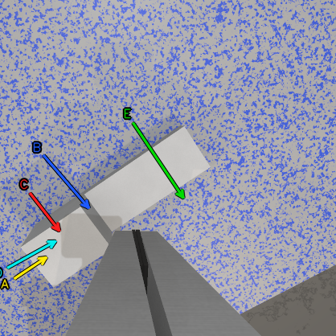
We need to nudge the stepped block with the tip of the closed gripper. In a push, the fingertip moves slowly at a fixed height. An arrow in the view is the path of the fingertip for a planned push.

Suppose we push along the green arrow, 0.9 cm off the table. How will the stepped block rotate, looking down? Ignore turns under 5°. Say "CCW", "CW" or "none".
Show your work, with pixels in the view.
The push goes from (133, 123) to (183, 197).
In the view, it goes mostly down.
The center of mass is at (96, 215).
The push's line passes right of the center of mass.
Pushing down, right of the center of mass, turns it clockwise.
Answer: CW
